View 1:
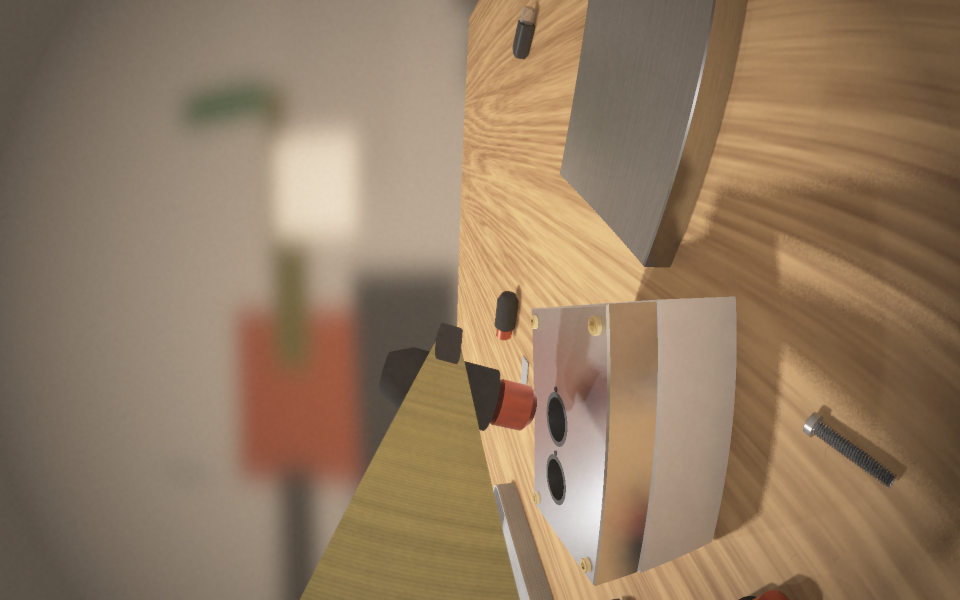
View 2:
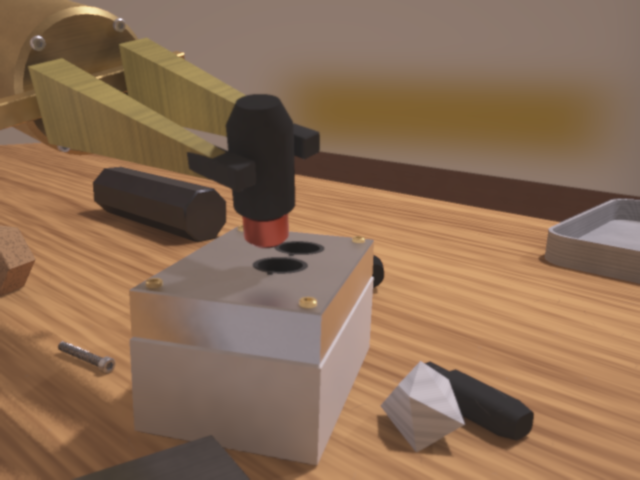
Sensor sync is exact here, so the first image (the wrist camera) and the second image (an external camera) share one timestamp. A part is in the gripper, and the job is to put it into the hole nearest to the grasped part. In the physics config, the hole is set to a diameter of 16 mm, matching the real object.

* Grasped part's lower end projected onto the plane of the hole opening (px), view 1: (559, 406)
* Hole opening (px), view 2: (280, 265)
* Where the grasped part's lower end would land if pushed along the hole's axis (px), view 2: (266, 268)
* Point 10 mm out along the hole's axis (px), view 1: (528, 422)
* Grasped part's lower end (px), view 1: (530, 409)

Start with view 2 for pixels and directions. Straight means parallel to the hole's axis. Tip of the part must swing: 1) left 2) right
1

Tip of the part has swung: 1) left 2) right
2
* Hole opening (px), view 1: (556, 419)
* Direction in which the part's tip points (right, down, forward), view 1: [0.95, 0.27, 0.11]

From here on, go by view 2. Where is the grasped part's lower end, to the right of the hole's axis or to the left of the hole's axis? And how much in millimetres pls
Left, 4.7 mm

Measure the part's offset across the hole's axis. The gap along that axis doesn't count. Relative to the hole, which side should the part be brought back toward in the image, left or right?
Right
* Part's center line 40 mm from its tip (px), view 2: (259, 128)

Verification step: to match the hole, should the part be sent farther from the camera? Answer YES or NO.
YES

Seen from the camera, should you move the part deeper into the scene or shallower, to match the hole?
Deeper
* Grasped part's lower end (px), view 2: (266, 239)
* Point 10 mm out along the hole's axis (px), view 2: (280, 237)

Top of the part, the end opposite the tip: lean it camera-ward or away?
Away

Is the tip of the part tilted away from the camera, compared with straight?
Yes

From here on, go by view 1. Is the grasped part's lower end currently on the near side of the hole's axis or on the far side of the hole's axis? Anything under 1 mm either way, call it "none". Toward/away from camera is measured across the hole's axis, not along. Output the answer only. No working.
Near side

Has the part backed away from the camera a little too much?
No
